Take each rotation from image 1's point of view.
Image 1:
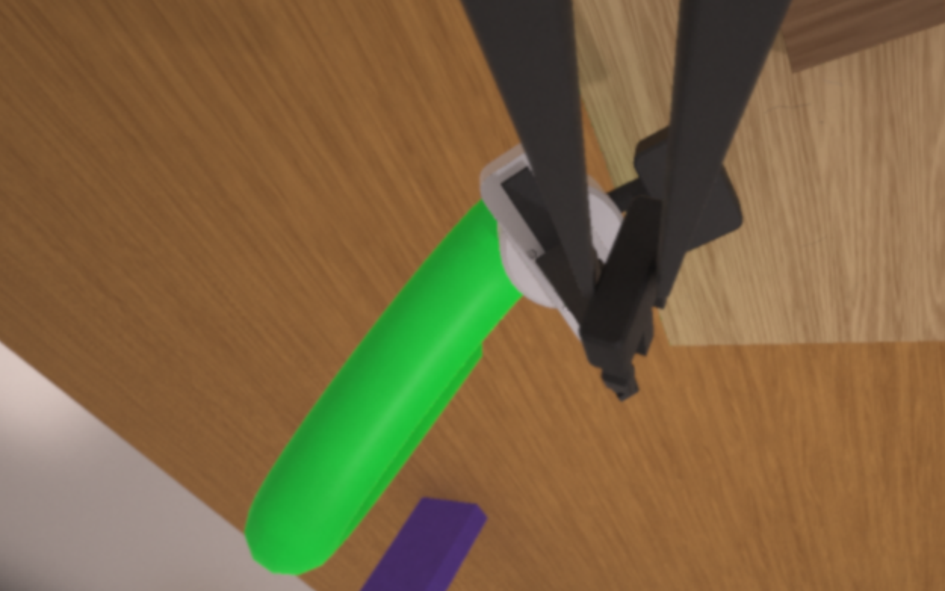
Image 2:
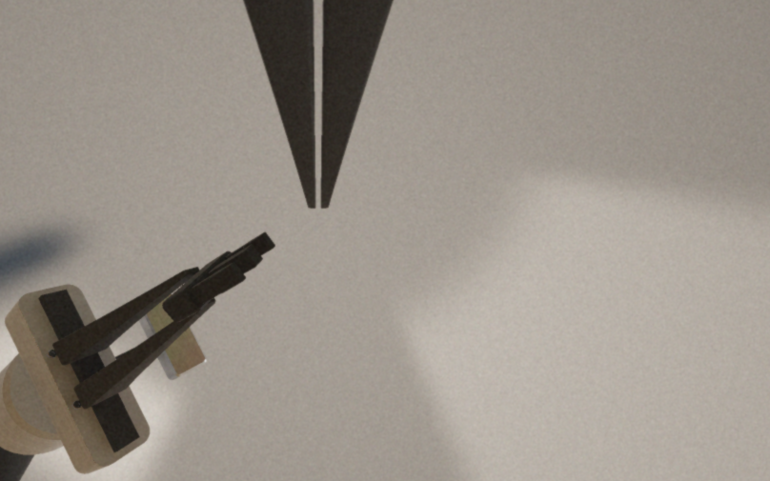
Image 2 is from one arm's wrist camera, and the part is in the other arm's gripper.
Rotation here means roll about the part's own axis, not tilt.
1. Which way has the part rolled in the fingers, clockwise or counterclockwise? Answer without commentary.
clockwise
